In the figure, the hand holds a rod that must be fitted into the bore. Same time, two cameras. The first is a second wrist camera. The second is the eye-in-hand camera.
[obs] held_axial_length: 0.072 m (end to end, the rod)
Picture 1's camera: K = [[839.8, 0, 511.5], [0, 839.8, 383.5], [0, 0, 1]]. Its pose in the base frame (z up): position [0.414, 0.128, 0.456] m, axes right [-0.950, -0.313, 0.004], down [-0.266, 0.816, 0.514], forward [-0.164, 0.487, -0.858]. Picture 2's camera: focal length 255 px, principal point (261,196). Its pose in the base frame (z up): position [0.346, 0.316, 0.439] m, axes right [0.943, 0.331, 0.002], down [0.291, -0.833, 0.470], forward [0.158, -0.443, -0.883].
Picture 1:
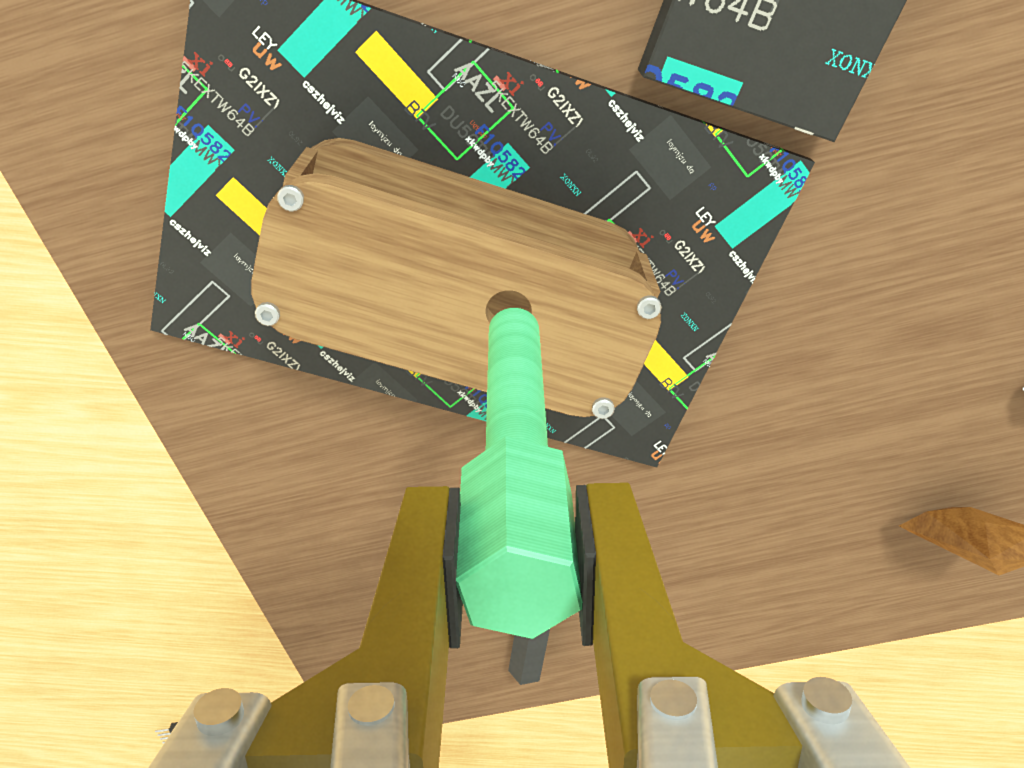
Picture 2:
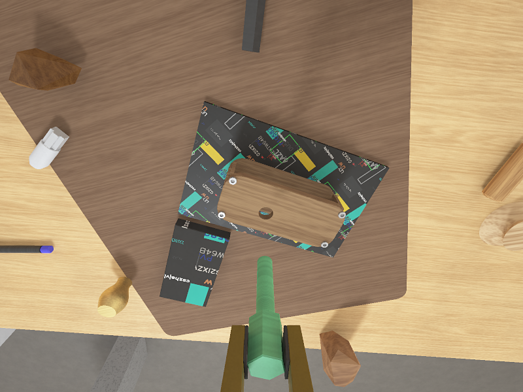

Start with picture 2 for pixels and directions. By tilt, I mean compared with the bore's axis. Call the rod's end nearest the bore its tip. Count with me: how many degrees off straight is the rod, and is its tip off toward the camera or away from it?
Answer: 3 degrees, away from the camera.

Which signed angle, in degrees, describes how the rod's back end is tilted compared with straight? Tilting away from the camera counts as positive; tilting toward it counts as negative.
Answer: -3°

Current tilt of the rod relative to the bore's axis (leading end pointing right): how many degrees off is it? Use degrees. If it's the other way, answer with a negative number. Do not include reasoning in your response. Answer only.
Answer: 0

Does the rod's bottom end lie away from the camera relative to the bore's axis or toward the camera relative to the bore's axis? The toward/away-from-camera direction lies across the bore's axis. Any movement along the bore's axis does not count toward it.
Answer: away

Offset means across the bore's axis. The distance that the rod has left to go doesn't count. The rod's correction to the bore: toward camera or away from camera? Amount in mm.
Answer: Toward camera, 15 mm.

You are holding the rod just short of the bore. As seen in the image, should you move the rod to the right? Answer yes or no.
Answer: Yes

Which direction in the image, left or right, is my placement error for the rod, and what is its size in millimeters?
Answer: Left, 2 mm

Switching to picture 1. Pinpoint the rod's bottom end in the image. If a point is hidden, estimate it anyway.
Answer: (513,327)

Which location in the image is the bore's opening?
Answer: (508,311)

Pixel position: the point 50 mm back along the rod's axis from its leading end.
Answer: (517,489)

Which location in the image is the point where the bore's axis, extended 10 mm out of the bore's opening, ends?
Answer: (508,329)

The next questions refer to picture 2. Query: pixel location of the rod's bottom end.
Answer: (264,260)

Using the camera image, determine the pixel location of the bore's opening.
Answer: (265,213)

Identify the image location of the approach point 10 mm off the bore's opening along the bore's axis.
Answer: (266,220)

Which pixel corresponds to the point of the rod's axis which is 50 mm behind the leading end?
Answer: (265,324)

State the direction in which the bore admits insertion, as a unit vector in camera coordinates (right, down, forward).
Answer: [0.00, -0.47, 0.88]

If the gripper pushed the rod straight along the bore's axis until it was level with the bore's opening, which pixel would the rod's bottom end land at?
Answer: (264,228)

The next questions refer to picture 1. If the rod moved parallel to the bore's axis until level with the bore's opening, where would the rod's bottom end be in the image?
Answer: (512,256)

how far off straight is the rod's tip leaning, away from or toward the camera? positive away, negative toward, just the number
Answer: -3°

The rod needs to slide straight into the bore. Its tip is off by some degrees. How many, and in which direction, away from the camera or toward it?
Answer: 3 degrees, toward the camera.
